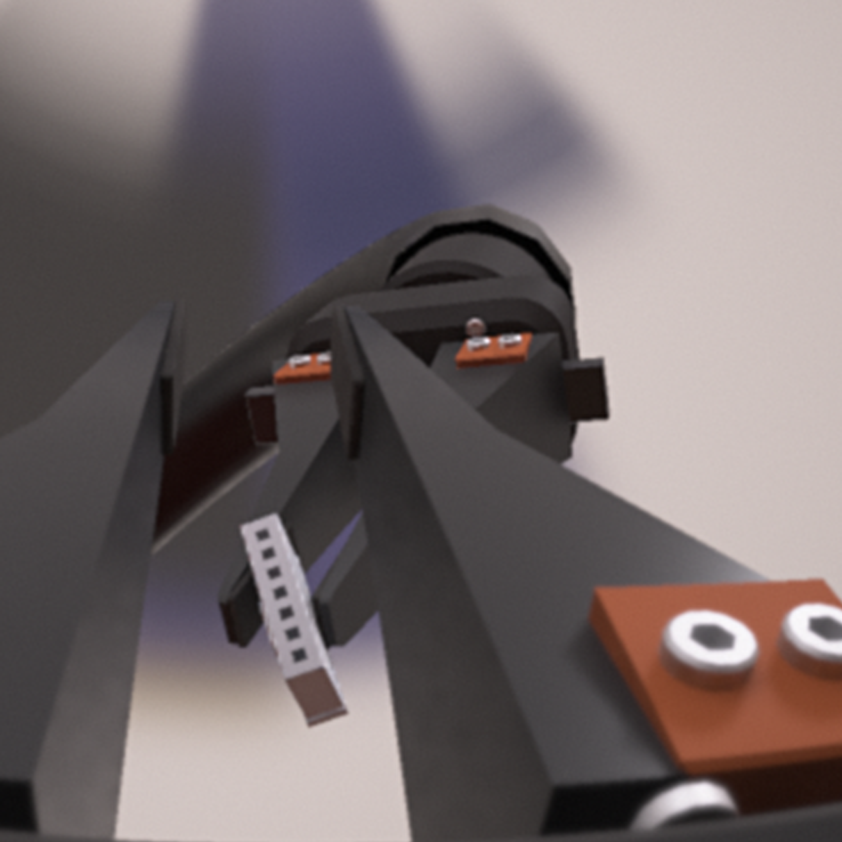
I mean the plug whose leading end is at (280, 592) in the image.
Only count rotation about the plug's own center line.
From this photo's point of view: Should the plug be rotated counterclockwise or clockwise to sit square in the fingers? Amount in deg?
26.4 degrees clockwise
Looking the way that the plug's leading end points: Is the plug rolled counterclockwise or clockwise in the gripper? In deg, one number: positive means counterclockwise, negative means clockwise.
-26.4
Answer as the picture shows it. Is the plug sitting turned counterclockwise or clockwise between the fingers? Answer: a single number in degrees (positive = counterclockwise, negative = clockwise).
26.4
